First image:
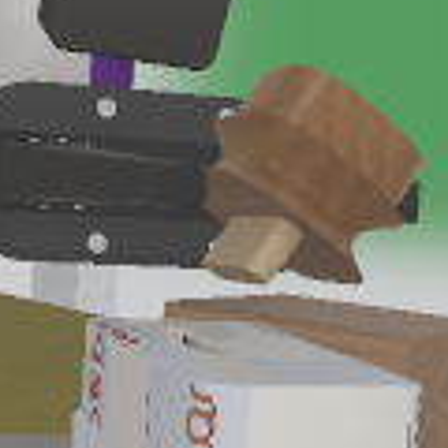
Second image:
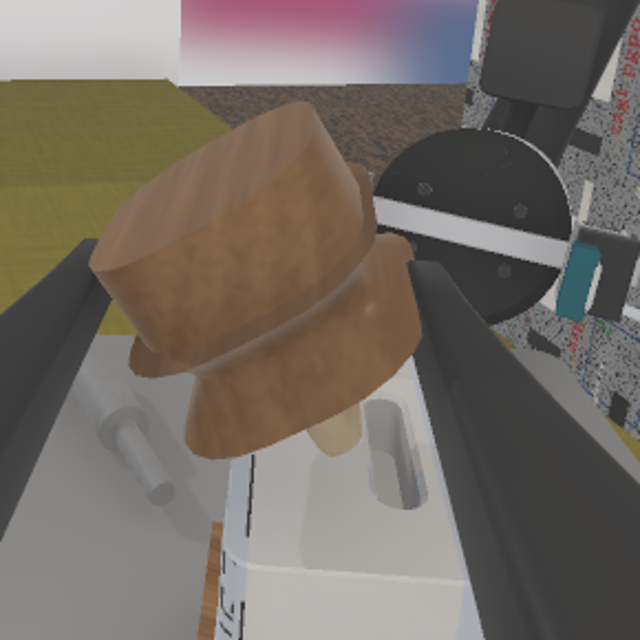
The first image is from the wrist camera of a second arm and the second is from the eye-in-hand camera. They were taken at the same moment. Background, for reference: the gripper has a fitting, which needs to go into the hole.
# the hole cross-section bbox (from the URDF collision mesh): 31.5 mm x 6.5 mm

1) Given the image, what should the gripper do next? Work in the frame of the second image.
Swing the fitting's rear end 33° right and 8° to the far side, pivoting on its leading end. Shift the fitting 8.4 mm right and 7.8 mm to the far side. Then guide it straight in.
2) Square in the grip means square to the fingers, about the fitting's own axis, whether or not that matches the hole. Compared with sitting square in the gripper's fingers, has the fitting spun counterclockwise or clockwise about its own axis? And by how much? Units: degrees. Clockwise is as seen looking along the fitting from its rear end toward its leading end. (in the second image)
1° clockwise
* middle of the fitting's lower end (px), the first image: (232, 273)
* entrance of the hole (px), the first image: (192, 340)
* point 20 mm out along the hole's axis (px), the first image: (200, 234)
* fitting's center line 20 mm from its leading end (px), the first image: (290, 192)
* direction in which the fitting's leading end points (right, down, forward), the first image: [-0.57, 0.81, -0.14]
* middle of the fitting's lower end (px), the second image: (340, 392)
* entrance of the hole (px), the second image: (390, 443)
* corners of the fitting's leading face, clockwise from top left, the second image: (322, 350), (354, 335), (363, 443), (323, 461)
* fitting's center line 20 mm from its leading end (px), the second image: (272, 286)
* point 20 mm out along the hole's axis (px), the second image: (404, 330)
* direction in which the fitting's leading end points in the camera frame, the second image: [0.51, 0.80, 0.31]
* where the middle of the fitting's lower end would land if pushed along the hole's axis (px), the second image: (333, 463)
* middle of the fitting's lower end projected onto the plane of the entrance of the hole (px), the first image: (228, 336)
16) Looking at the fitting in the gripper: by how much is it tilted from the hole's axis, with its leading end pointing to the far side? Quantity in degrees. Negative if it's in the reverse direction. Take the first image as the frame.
-15
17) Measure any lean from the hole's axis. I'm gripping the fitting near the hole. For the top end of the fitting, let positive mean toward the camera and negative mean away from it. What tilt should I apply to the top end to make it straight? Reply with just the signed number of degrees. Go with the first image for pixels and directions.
15
